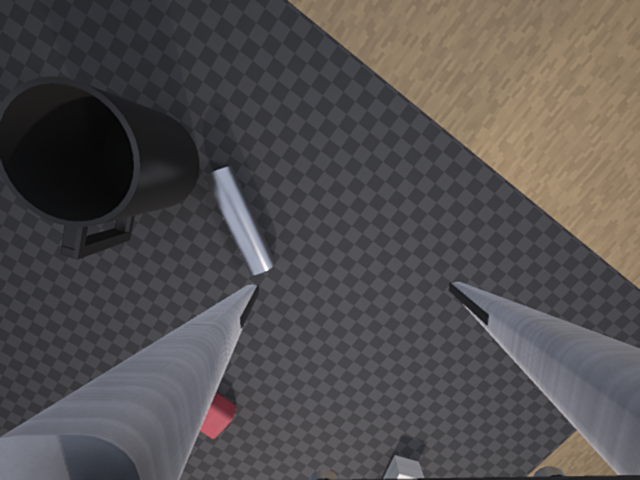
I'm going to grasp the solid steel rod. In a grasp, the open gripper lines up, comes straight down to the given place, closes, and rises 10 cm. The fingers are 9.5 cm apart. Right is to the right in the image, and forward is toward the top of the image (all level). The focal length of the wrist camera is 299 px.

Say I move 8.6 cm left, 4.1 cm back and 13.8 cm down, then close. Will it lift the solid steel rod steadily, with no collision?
No

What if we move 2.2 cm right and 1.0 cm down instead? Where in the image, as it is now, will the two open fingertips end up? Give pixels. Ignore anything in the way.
(303, 281) and (480, 279)

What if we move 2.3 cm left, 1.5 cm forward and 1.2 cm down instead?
(219, 254) and (398, 252)
